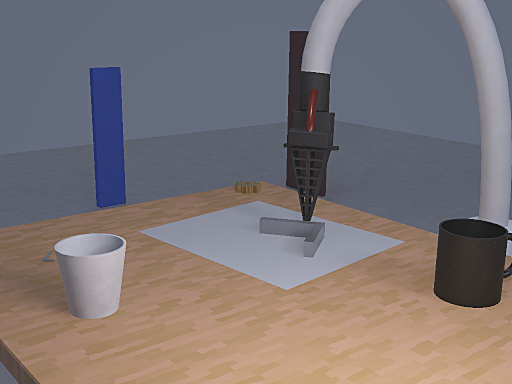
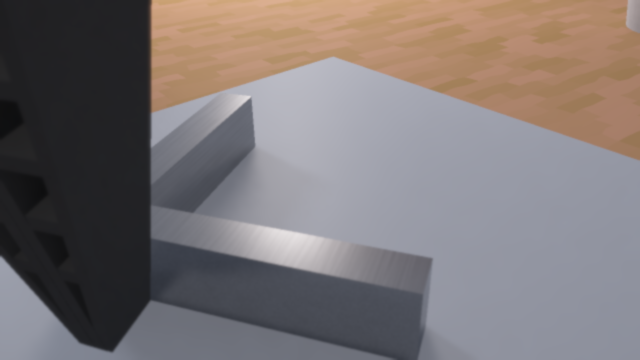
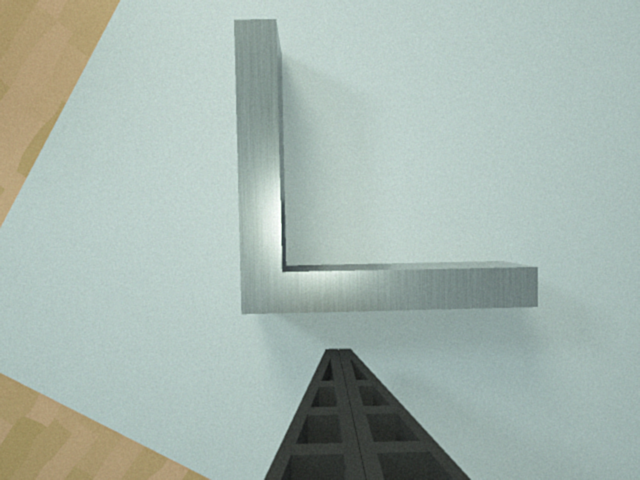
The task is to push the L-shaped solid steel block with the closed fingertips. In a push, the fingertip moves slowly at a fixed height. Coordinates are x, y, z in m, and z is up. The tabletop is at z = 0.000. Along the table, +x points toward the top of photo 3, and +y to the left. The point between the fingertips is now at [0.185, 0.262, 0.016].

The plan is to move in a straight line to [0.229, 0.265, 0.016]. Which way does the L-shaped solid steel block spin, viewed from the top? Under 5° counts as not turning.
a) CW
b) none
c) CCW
b

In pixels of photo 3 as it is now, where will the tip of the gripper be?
[332, 255]
